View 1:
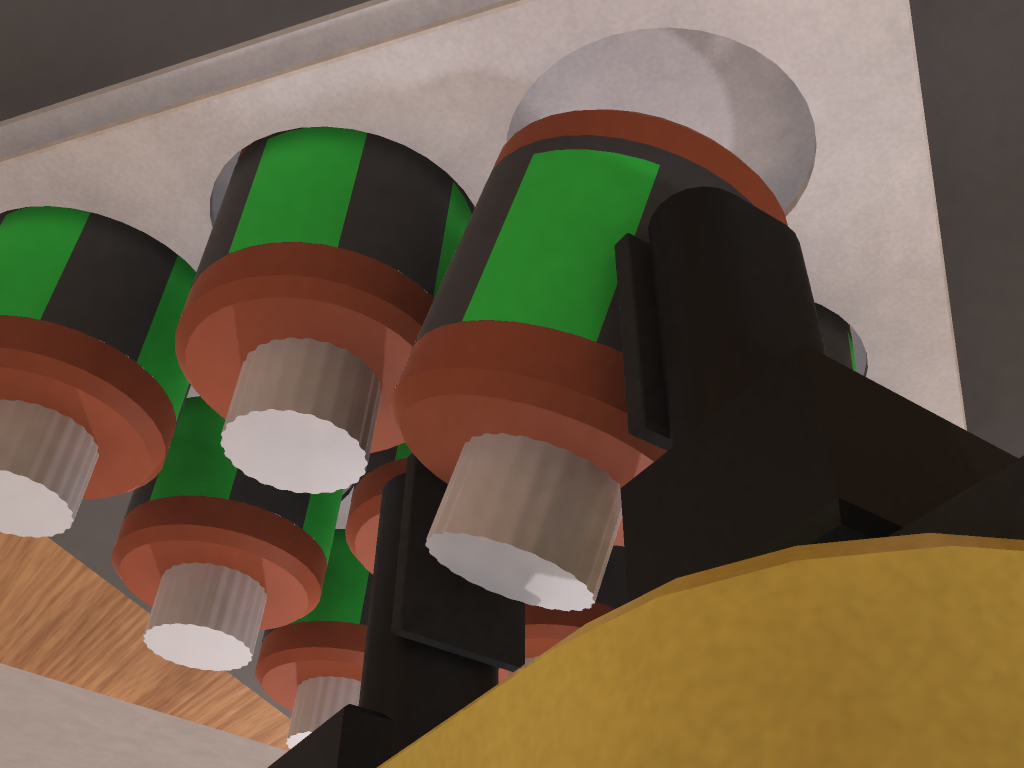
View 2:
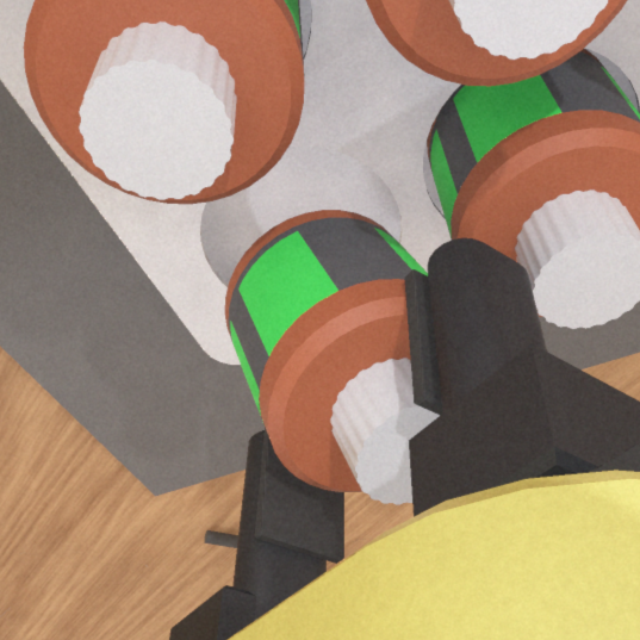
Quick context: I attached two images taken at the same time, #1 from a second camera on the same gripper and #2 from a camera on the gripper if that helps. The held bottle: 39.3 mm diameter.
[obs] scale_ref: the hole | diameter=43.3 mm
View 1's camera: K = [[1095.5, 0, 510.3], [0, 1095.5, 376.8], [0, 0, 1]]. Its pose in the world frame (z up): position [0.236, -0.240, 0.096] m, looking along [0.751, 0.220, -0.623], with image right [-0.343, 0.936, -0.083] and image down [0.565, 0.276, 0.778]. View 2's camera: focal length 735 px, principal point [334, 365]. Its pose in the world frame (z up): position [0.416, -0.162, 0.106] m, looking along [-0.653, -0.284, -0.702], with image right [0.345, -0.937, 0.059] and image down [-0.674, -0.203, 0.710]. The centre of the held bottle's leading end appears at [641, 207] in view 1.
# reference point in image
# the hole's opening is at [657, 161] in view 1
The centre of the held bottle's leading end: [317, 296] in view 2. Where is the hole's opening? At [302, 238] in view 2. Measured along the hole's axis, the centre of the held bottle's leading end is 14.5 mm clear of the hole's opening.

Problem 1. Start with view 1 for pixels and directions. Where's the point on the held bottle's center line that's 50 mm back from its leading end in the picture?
[514, 557]

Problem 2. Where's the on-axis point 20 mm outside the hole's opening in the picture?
[658, 262]

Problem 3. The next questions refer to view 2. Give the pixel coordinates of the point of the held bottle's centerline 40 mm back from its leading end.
[388, 409]

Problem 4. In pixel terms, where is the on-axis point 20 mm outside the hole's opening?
[304, 298]

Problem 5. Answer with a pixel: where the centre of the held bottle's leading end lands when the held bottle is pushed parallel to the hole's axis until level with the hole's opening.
[314, 254]

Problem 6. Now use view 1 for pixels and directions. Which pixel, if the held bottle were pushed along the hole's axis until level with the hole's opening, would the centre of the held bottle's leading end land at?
[642, 135]

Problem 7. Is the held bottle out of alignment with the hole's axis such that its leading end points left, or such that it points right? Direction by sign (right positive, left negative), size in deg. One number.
16

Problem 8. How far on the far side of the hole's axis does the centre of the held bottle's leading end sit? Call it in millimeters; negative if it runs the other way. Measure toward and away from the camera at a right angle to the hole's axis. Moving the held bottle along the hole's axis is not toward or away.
-4.6

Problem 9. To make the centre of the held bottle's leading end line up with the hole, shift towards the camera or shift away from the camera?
Away

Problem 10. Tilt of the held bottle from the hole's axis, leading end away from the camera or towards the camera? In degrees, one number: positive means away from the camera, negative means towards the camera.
-10

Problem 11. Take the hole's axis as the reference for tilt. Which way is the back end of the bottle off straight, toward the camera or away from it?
Away from the camera, by 10°.

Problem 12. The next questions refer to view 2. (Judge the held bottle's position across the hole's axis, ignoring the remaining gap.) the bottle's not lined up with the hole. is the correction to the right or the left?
to the left
